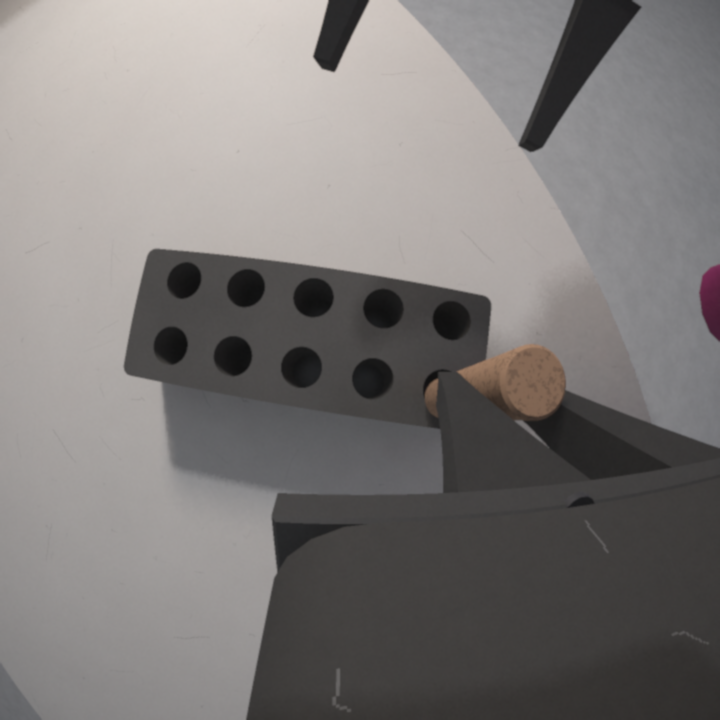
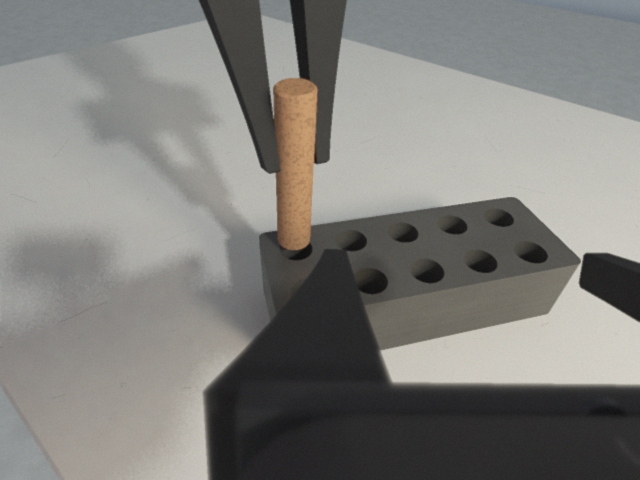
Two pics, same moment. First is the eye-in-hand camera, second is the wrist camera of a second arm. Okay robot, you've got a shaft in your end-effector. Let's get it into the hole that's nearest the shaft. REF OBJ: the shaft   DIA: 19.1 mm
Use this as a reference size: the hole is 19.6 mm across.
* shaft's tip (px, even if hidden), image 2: [293, 239]
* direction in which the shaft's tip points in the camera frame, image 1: [-0.01, 0.13, 0.99]
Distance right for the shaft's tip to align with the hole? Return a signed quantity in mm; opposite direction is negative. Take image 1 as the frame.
0.3
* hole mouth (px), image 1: [442, 389]
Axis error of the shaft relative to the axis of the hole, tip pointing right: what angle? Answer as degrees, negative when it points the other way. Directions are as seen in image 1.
-0.1
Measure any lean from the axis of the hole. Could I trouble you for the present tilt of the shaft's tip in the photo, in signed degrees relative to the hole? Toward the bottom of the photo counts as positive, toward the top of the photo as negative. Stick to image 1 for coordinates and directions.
+3.2°
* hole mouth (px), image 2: [296, 248]
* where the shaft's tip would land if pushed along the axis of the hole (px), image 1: [442, 398]
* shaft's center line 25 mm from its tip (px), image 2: [294, 206]
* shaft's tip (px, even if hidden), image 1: [444, 398]
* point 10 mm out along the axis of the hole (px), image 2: [295, 236]
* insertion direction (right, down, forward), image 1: [-0.01, 0.07, 1.00]
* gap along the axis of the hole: 3.9 mm
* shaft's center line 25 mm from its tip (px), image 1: [459, 395]
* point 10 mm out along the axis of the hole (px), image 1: [448, 389]
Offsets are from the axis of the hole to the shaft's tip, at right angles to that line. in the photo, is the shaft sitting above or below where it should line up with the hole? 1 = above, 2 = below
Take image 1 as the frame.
2
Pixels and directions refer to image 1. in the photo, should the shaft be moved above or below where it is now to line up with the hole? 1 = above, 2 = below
1
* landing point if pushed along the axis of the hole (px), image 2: [293, 244]
